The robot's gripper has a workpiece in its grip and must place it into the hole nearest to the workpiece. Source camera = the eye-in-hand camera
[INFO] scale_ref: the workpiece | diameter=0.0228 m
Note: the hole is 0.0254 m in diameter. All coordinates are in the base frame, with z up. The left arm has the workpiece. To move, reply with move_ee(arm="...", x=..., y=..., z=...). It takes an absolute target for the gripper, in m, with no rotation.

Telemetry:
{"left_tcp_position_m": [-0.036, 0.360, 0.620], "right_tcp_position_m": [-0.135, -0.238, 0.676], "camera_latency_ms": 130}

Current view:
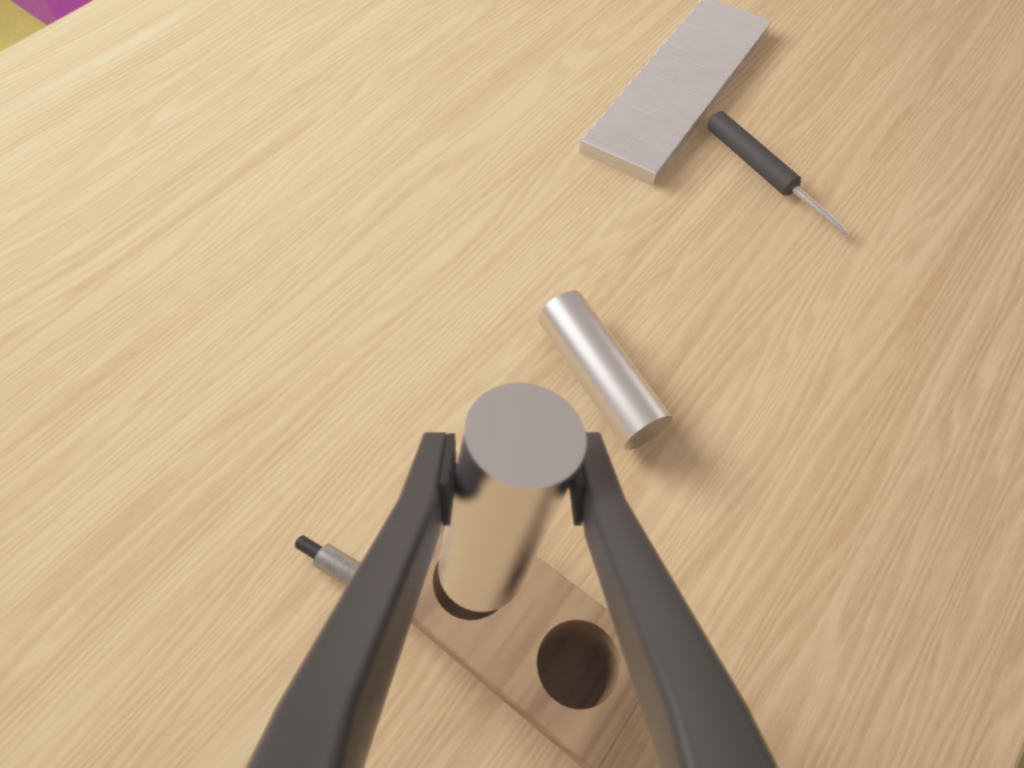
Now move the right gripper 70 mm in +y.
move_ee(arm="right", x=-0.135, y=-0.168, z=0.676)
